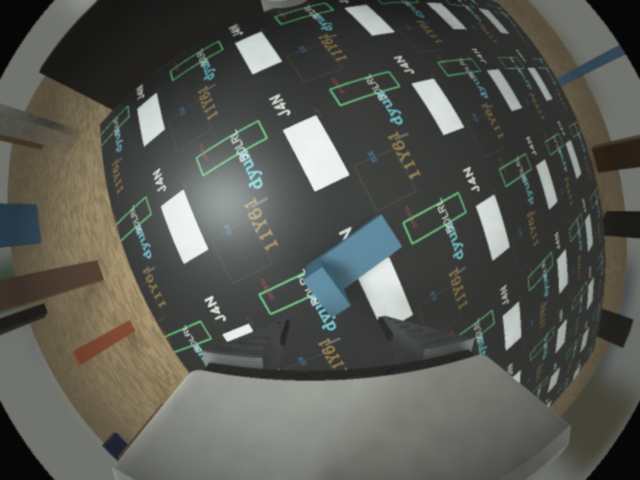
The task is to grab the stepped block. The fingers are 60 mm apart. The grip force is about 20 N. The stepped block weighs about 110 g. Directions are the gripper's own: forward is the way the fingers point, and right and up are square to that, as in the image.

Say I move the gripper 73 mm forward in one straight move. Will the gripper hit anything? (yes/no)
no

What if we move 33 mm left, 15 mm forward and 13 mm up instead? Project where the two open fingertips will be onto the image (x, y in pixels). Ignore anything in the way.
(248, 296) and (328, 297)

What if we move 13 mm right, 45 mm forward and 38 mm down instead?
(312, 338) and (376, 335)

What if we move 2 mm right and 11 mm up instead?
(292, 307) and (381, 304)

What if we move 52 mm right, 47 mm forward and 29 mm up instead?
(356, 266) and (419, 263)
